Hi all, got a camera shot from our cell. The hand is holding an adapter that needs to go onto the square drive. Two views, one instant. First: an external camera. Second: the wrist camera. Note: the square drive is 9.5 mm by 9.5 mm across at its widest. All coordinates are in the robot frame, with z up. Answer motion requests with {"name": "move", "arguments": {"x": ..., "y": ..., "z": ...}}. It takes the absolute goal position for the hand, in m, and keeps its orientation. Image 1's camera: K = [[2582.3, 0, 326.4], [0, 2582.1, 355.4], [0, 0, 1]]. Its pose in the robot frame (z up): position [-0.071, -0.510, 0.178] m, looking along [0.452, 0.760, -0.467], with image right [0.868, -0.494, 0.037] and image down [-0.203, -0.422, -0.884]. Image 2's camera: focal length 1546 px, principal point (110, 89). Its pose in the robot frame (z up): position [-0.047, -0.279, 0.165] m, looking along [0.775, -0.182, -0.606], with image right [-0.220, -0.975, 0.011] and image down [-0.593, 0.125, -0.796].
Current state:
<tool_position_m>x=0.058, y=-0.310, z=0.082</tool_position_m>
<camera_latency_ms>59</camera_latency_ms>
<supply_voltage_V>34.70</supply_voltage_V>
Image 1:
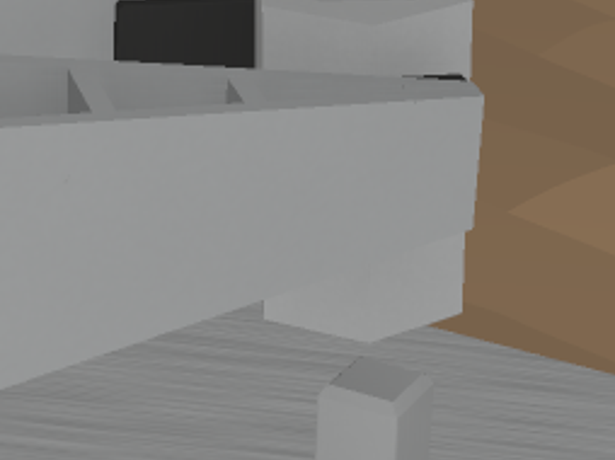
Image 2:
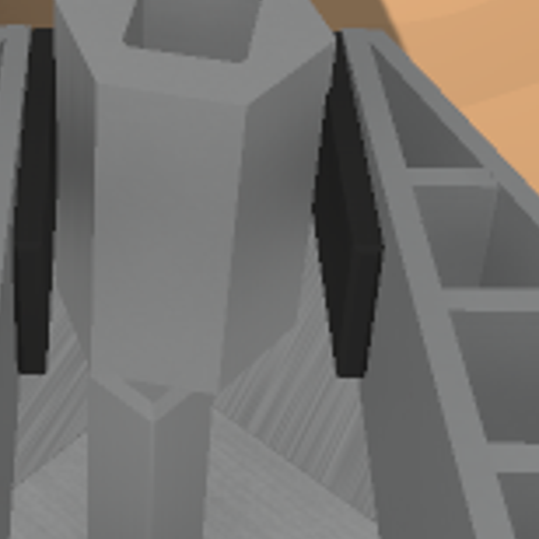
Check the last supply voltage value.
34.70 V
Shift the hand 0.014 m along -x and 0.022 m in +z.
{"name": "move", "arguments": {"x": 0.044, "y": -0.310, "z": 0.104}}
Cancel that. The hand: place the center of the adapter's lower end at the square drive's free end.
{"name": "move", "arguments": {"x": 0.061, "y": -0.309, "z": 0.071}}
